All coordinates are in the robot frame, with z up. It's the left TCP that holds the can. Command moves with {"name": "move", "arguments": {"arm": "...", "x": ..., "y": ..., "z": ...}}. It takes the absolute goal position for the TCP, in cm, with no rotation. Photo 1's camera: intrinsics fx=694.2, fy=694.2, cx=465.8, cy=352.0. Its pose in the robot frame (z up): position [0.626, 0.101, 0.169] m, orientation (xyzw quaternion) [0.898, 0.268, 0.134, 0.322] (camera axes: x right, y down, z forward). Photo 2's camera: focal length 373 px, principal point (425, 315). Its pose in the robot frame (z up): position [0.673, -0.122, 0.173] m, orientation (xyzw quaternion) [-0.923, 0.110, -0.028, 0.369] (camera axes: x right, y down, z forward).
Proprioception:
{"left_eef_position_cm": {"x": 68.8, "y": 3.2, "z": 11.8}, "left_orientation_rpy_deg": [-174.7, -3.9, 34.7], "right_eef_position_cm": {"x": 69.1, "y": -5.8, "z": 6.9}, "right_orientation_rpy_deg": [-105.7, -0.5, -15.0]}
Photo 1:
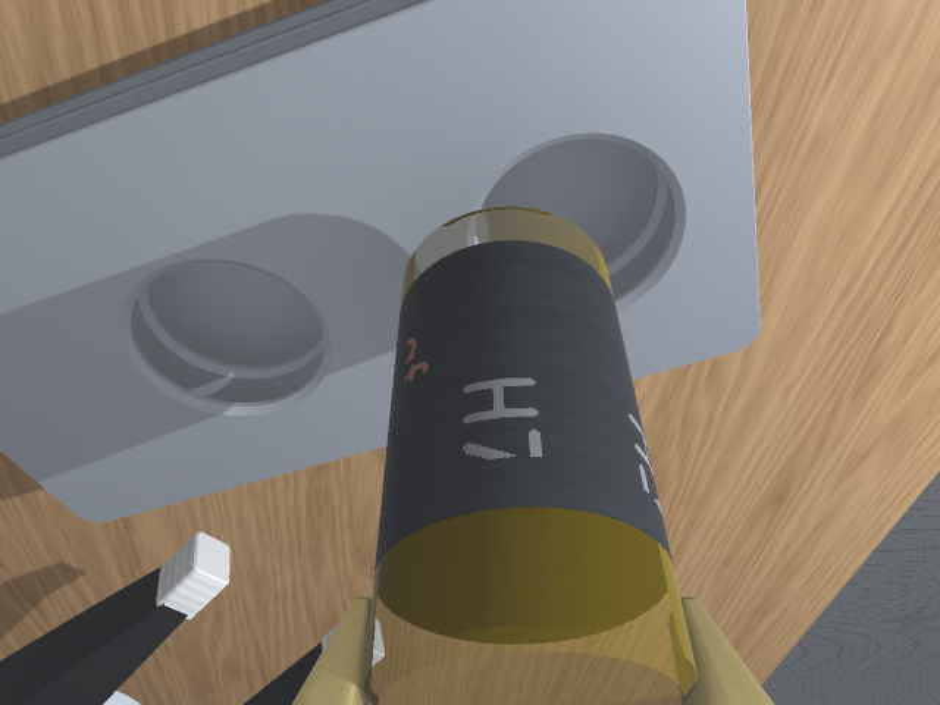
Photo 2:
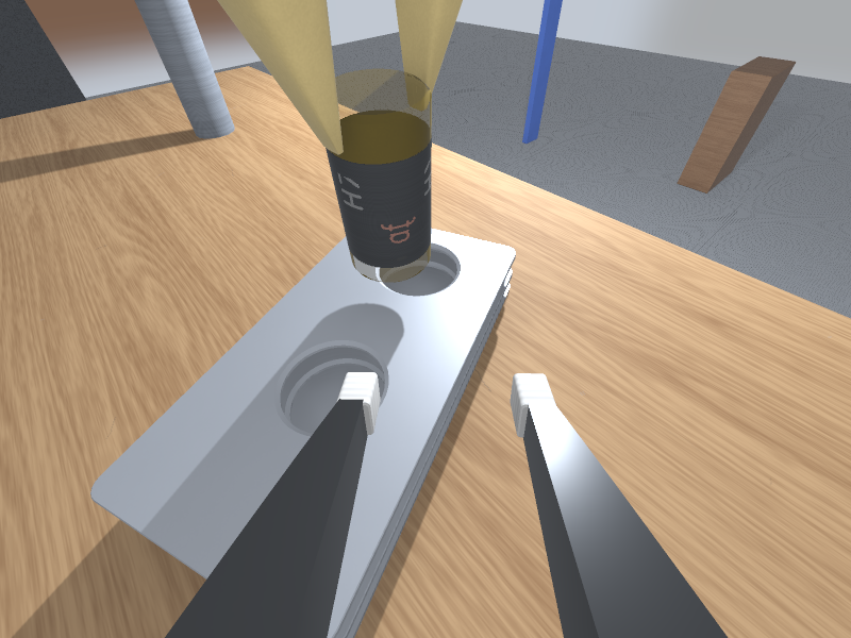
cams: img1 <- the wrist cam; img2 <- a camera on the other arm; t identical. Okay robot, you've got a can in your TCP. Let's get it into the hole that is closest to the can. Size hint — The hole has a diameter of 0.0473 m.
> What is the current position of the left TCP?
{"x": 68.8, "y": 3.2, "z": 11.8}

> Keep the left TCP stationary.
{"name": "move", "arguments": {"arm": "left", "x": 68.8, "y": 3.2, "z": 11.8}}
